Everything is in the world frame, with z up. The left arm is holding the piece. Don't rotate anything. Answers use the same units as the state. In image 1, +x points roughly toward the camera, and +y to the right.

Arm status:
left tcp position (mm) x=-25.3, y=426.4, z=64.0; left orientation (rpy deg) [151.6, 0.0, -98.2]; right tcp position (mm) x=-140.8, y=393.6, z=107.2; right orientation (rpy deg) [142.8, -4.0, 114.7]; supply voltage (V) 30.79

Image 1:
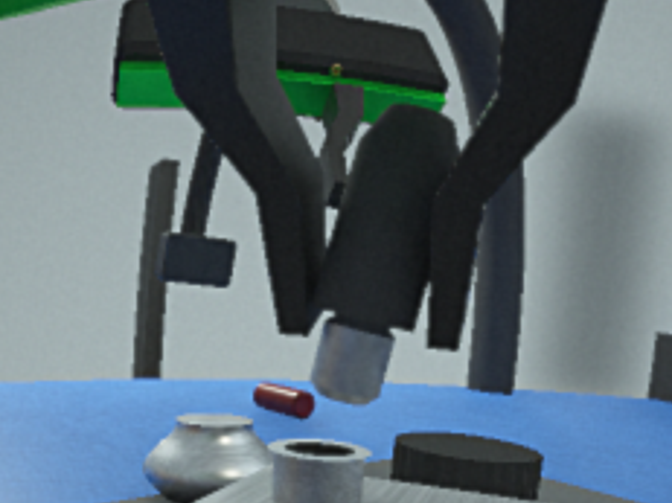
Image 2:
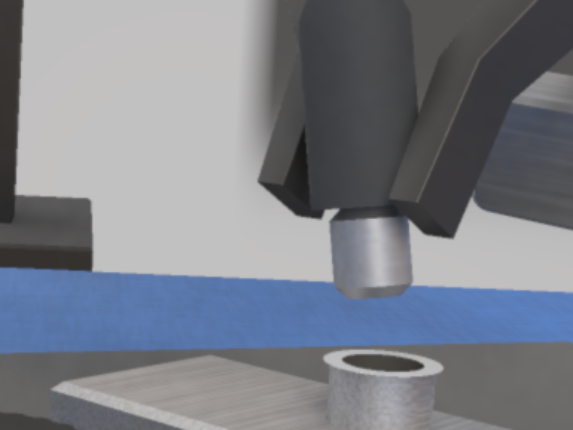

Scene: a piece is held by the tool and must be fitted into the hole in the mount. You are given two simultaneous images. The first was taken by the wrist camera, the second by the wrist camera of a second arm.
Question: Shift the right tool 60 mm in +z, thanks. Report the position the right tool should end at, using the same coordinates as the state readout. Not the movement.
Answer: x=-140.8, y=393.6, z=167.2
